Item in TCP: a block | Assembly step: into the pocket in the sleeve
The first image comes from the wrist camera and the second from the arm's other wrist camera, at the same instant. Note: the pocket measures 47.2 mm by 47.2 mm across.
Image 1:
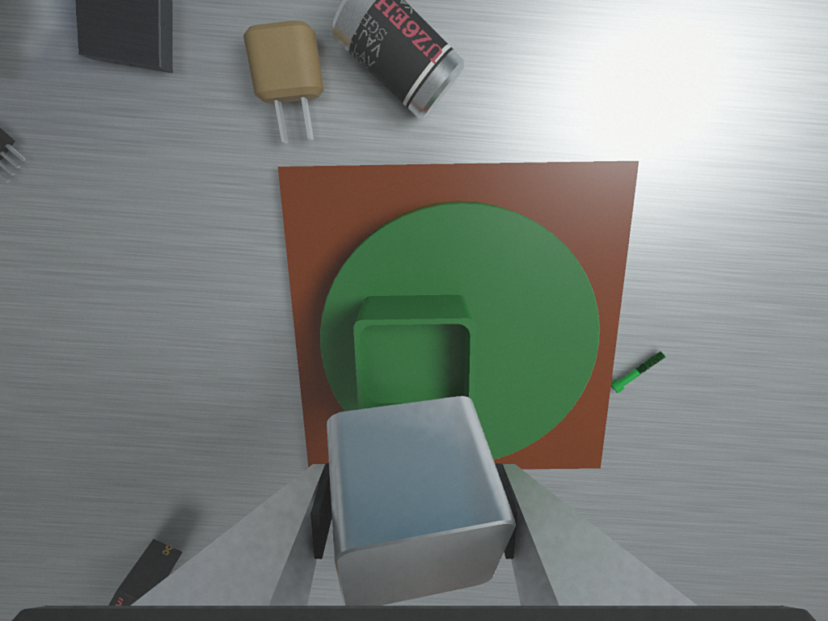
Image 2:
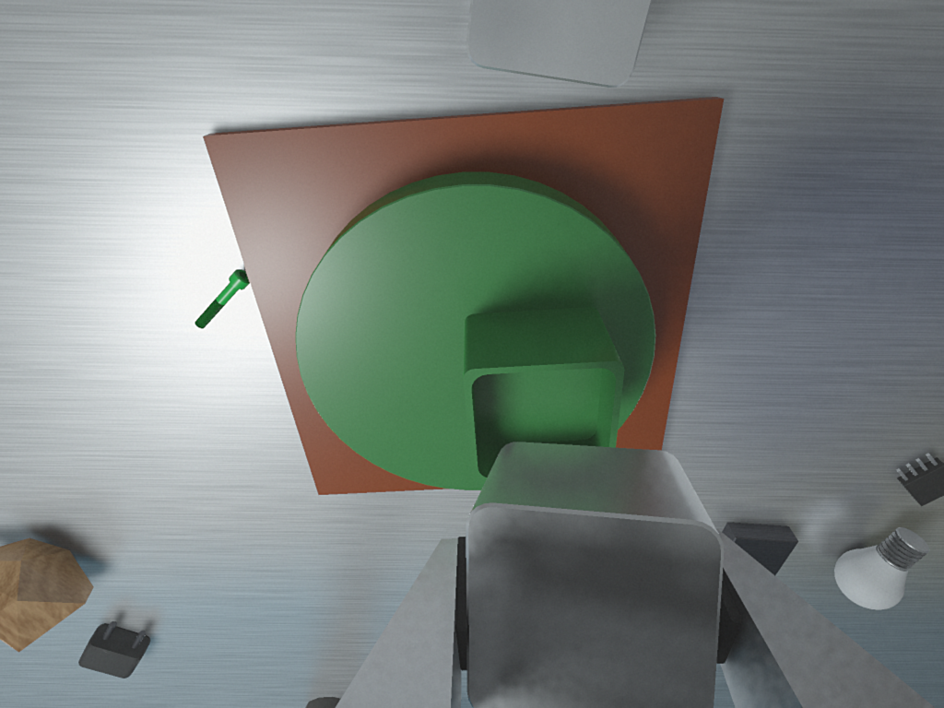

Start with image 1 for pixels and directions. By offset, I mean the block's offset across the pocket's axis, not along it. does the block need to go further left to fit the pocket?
no
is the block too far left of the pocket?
yes
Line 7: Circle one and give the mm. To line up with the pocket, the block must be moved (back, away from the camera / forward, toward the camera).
Forward, toward the camera, 4 mm
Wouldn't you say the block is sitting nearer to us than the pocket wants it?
No
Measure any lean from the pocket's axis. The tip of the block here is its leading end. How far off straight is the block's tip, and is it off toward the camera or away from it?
25°, toward the camera
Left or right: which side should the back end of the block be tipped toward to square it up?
Left
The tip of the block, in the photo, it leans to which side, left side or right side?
left
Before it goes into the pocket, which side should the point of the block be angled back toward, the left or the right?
It should be angled back toward the right.
